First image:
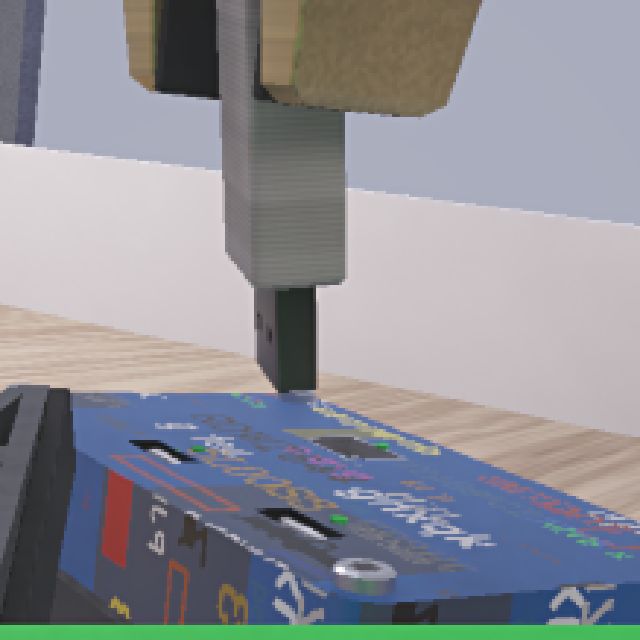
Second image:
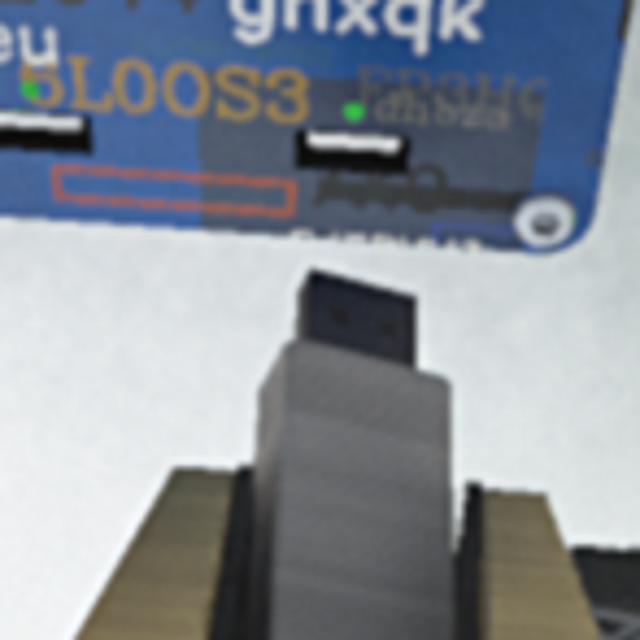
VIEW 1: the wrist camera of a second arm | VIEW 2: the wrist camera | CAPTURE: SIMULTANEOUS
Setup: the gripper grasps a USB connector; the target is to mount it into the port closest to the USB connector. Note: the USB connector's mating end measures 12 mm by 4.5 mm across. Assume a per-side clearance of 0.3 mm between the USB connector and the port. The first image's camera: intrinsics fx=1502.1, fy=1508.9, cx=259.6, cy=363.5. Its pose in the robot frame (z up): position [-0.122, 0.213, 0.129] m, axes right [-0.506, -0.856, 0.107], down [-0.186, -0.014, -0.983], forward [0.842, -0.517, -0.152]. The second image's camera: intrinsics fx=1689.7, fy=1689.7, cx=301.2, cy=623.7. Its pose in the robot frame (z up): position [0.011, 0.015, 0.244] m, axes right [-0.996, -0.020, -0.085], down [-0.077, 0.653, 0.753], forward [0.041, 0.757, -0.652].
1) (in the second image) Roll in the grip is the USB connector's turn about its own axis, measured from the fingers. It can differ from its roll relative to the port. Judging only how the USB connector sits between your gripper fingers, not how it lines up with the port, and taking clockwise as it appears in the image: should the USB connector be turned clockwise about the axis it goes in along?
No

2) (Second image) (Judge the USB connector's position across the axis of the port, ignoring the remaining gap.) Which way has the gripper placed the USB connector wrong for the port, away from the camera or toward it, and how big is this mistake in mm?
Away from the camera, 5 mm.

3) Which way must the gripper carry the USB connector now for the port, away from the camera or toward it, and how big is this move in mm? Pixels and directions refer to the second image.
Toward the camera, 5 mm.

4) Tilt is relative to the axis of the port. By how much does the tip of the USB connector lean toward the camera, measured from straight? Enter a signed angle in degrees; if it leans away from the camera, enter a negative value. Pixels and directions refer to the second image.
11°

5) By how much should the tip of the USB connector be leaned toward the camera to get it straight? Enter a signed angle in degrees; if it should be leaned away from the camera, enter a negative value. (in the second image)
-11°

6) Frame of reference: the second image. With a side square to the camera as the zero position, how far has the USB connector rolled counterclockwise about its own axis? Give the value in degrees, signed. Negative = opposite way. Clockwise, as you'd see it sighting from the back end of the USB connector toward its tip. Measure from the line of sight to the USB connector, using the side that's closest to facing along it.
-20

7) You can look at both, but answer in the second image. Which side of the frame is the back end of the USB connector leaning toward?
Right

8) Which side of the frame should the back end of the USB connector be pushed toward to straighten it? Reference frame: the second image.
Left

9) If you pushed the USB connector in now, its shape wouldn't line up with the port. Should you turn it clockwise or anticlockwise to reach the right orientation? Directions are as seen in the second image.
Turn it anticlockwise.

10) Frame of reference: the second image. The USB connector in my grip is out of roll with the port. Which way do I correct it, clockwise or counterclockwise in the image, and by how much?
Counterclockwise, by 19°.
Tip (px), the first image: [285, 376]
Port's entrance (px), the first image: [299, 523]
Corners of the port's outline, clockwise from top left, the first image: [253, 509], [290, 507], [348, 537], [310, 539]
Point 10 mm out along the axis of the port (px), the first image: [309, 437]
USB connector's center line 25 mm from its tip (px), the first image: [280, 148]
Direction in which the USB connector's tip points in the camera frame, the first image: [0.03, 0.96, 0.29]
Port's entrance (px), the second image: [352, 153]
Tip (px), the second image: [356, 293]
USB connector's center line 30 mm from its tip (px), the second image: [350, 534]
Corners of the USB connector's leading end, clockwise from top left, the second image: [309, 264], [418, 294], [401, 320], [295, 292]
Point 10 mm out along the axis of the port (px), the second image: [346, 207]
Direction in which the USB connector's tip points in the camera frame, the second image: [0.04, -0.86, 0.50]
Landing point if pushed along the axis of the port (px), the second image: [366, 195]
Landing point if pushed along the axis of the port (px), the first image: [268, 529]

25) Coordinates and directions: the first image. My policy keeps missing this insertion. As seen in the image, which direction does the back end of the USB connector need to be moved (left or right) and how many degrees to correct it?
Right, 7 degrees
